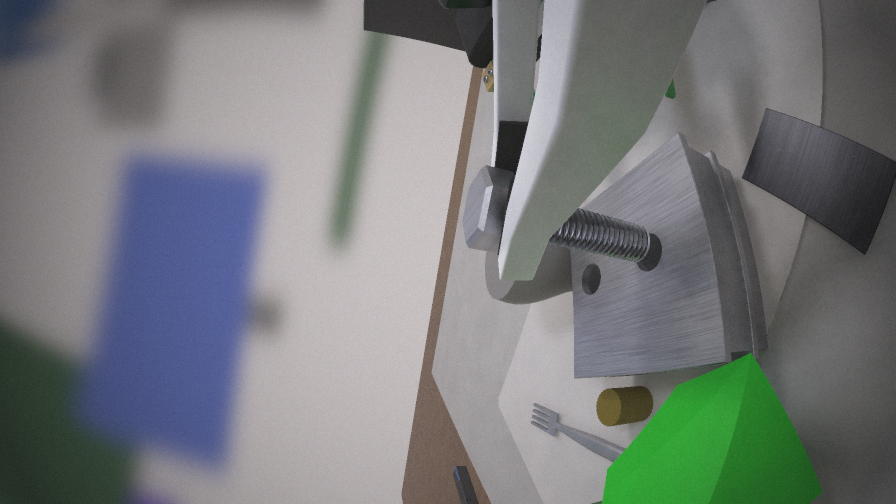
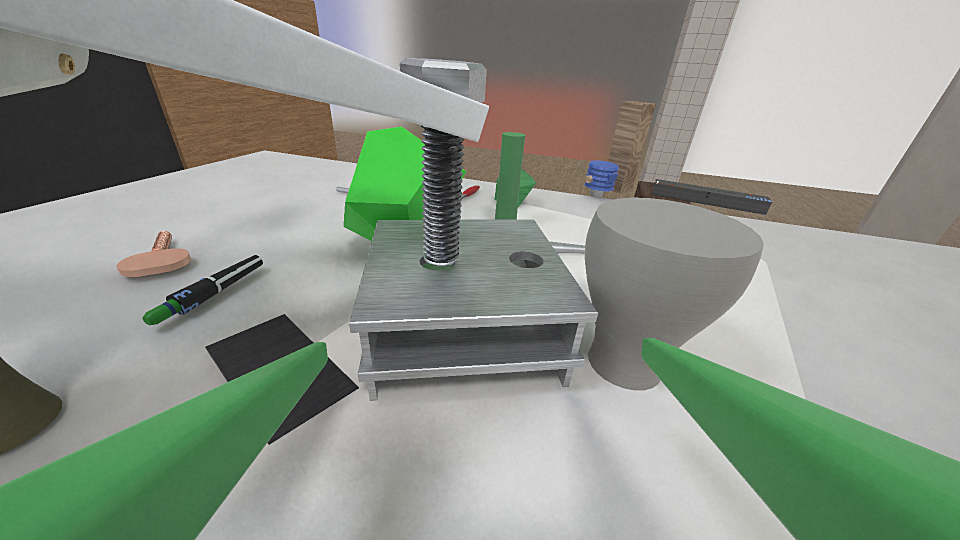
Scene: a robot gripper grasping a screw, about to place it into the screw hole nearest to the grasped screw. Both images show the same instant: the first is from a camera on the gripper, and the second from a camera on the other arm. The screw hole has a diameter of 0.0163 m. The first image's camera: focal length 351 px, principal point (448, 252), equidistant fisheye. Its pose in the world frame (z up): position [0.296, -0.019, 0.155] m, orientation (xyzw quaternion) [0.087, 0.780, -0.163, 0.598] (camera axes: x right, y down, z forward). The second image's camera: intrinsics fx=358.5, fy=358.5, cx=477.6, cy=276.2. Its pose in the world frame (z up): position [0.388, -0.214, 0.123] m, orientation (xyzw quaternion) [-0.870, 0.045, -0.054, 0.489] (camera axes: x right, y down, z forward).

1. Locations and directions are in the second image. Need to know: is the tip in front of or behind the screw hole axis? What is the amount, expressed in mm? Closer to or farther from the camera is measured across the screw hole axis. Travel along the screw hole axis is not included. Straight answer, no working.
3.6 mm in front
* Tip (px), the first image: (638, 244)
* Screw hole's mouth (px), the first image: (648, 252)
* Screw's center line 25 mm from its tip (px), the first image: (592, 232)
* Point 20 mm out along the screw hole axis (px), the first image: (614, 244)
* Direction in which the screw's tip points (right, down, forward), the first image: [0.96, 0.17, 0.21]
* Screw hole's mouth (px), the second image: (437, 261)
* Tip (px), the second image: (441, 257)
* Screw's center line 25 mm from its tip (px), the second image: (442, 203)
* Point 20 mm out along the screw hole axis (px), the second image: (437, 219)
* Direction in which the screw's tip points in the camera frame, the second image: [-0.07, 0.84, 0.53]
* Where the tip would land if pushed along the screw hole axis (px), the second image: (441, 265)
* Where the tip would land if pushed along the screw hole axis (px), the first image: (644, 245)

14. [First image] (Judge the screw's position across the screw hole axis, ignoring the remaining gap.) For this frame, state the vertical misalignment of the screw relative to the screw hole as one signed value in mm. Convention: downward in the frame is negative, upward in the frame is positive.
+2.4 mm

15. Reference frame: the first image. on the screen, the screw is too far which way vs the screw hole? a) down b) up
b

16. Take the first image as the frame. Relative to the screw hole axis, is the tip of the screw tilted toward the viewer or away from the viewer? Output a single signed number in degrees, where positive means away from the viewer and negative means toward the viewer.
-1
